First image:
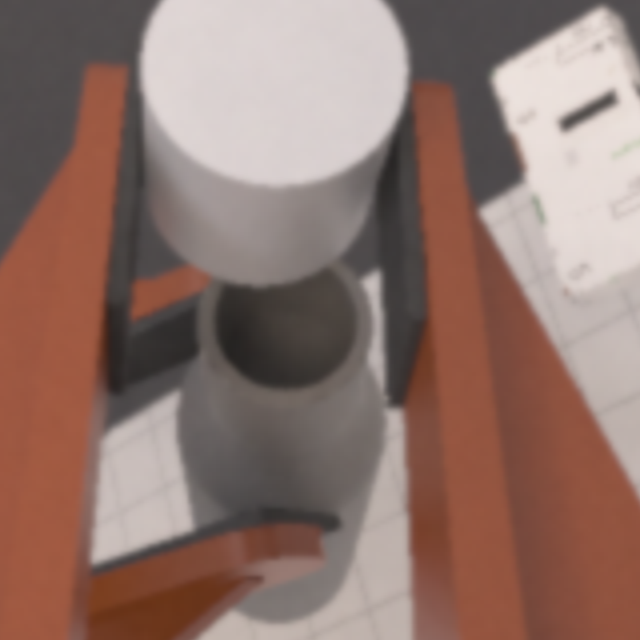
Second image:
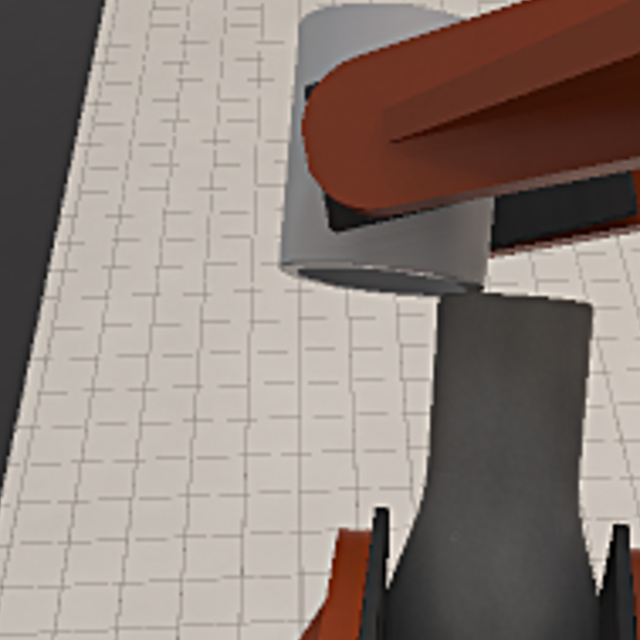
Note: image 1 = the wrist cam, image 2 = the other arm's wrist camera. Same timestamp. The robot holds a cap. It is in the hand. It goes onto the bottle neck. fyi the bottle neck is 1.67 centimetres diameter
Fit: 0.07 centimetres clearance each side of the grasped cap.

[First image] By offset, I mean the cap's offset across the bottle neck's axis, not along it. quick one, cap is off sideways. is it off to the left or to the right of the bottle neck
to the left
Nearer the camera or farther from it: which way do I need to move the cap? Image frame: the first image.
Nearer the camera.
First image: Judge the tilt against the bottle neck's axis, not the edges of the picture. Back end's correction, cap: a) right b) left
b
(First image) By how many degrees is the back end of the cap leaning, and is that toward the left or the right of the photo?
3°, toward the right.
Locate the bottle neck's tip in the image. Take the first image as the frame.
(285, 320)
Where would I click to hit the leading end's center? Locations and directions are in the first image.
(257, 179)
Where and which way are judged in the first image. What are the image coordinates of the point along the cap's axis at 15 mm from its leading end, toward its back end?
(267, 113)
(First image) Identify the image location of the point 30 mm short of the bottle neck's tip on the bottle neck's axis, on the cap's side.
(290, 190)
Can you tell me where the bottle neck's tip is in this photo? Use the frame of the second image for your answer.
(516, 300)
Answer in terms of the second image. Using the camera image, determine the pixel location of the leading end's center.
(381, 281)
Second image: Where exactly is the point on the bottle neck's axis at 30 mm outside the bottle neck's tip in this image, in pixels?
(538, 1)
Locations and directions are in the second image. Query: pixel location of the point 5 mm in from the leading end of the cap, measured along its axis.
(386, 233)
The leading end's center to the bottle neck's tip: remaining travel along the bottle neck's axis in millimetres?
0.9 mm
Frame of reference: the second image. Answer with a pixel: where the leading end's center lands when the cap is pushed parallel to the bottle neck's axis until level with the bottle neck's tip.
(381, 290)
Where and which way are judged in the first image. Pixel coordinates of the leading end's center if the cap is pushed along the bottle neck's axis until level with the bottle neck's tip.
(257, 183)
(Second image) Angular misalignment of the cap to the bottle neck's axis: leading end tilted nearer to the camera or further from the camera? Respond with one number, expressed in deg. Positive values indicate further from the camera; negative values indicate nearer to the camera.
-3
